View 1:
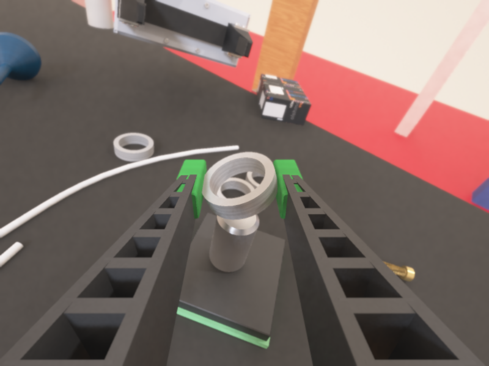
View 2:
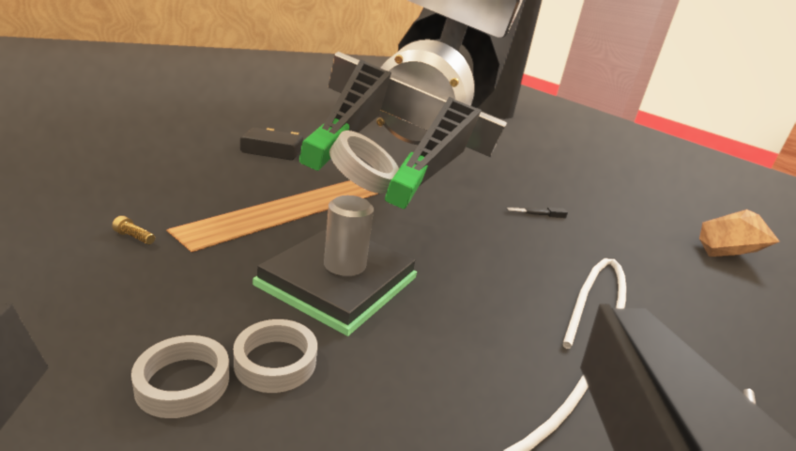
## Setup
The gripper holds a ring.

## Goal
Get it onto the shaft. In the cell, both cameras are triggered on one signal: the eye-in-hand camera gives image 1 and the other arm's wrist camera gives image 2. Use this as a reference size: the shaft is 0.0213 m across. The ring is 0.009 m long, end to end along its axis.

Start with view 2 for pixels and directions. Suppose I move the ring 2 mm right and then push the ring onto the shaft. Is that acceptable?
Not yet. That move goes the wrong way. Tilt the ring's top 27° left and 5° farther from the camera, pivoting on its bottom. Shift the ring 2 mm left. Then guide it straight on.
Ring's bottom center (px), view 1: (242, 190)
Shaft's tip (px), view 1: (239, 215)
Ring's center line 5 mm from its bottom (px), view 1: (239, 183)
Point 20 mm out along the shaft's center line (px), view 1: (247, 185)
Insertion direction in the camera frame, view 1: [-0.19, 0.76, 0.62]
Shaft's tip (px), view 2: (351, 202)
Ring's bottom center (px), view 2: (359, 169)
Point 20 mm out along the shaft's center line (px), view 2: (355, 163)
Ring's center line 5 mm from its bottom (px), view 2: (365, 161)
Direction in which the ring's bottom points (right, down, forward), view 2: [-0.58, 0.69, 0.43]
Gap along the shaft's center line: 17 mm
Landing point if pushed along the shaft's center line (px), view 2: (355, 203)
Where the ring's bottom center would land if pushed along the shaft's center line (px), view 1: (235, 216)
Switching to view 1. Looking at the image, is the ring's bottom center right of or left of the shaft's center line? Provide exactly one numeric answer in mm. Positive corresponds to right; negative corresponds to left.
-2
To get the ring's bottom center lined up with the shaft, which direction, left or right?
Right
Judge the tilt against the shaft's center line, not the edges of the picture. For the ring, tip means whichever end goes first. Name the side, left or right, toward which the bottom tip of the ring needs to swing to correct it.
left
